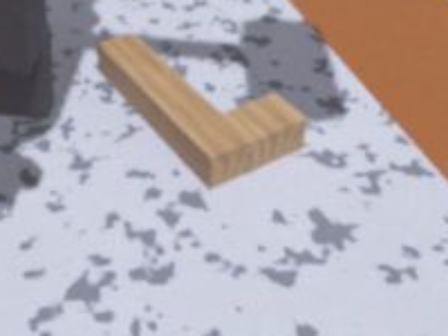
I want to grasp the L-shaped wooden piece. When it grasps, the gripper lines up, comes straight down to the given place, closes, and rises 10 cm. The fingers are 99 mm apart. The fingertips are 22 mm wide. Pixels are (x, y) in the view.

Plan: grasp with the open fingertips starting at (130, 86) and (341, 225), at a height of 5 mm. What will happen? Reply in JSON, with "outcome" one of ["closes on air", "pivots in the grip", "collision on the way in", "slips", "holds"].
{"outcome": "collision on the way in"}
